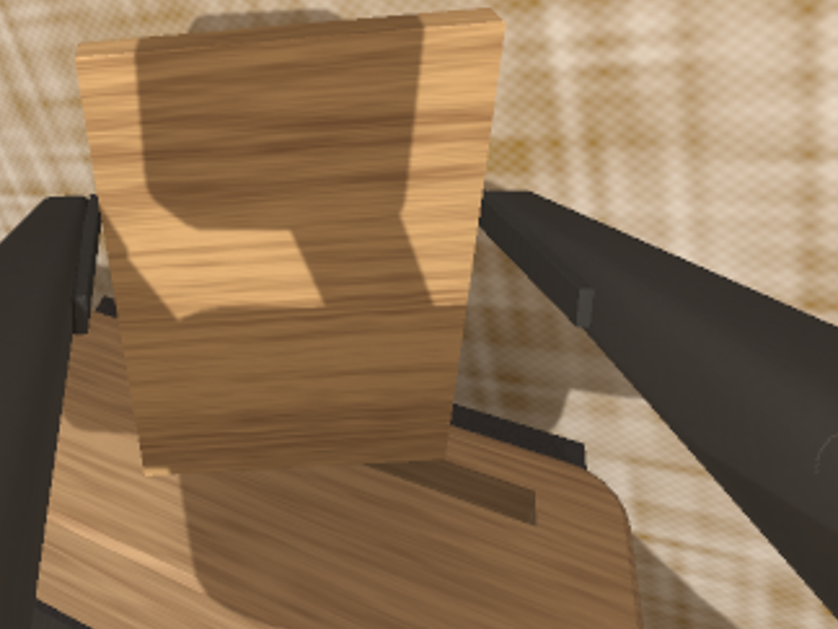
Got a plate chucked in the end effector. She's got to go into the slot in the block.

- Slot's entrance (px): (368, 450)
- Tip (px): (291, 456)
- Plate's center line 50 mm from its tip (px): (287, 246)
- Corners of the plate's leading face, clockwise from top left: (144, 452), (436, 436), (445, 460), (144, 476)
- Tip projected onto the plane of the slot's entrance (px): (291, 473)
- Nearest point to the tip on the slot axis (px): (369, 432)
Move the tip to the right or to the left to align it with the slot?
Right
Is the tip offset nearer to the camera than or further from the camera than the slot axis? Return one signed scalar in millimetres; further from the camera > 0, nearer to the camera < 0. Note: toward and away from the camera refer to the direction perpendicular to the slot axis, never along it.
-6.7
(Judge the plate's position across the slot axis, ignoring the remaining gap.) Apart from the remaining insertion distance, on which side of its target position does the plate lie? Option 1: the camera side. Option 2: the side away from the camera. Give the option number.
1
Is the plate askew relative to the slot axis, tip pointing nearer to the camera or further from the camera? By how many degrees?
Nearer, 0.4°
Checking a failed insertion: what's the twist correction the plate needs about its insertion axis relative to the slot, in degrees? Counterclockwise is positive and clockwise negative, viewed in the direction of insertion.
-24.4°
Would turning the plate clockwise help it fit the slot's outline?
Yes.
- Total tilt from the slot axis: 0.4°
